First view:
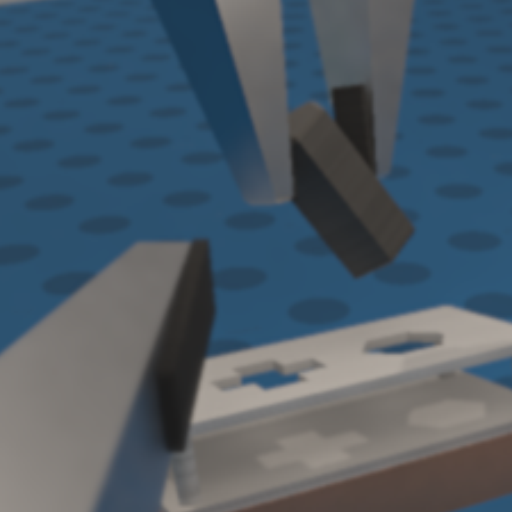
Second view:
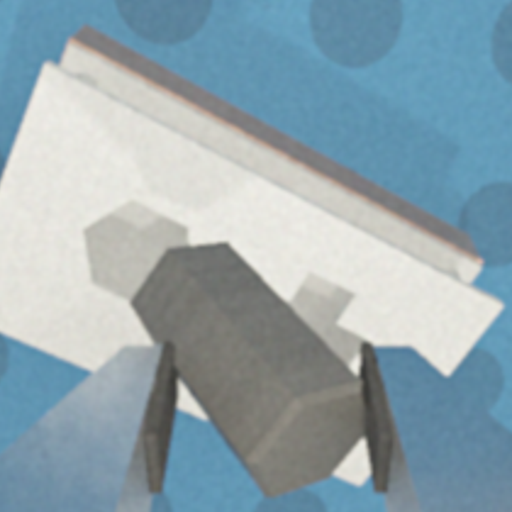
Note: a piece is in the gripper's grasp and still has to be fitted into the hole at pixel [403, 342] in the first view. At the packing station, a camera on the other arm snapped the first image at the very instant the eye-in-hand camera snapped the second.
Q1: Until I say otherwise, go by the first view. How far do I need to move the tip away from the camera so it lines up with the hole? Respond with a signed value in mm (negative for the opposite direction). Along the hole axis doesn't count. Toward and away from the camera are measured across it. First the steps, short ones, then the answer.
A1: The first view: tip at (380, 249), hole at (403, 342)
The second view: tip at (186, 290), hole at (138, 256)
Let g be the gap along the axis, d the offset away from the first view's camera, and s the offset to the right in the first view
s ≈ -2.7 mm
In the first view it looks 22.5 mm out along the axis: 0.97 g + 0.24 d = 22.5
In the second view it looks 2.6 mm out along the axis: 0.44 g + 0.78 d - 0.45 s = 2.6
Solving: g = 26.4 mm, d = -13.1 mm
Answer: 13.1
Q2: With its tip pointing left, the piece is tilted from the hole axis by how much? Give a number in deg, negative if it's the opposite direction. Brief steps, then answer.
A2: Tip at (380, 249)
30 mm back along its center line: (306, 154)
If it were straight, that would be at (364, 123)
The difference has a component of 60.8 px left
At about 4.35 px/mm, that's 60.8 / 4.35 = 14.0 mm
Its tail end leans asin(14.0 / 30) = 28° that way, so its tip points right
Answer: -28
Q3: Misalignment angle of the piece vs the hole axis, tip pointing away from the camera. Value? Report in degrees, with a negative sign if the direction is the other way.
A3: 20
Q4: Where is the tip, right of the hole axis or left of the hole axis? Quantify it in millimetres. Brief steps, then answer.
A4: Tip at (380, 249), hole at (403, 342)
Gap along the axis ≈ 26.3 mm
Pushed straight in, it lands at (394, 356)
Its miss has a component of 10.9 px left
Scale that way ≈ 4.02 px/mm
Offset = 10.9 / 4.02 = 2.7 mm
Answer: 2.7 mm left
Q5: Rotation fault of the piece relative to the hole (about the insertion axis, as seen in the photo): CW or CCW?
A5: CCW
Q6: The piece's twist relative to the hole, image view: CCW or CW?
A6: CCW
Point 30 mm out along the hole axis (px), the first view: (388, 226)
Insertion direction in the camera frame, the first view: [0.12, 0.98, 0.17]
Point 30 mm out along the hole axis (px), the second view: (112, 332)
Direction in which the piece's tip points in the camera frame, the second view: [-0.52, -0.60, 0.60]
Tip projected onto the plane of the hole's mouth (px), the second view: (198, 228)
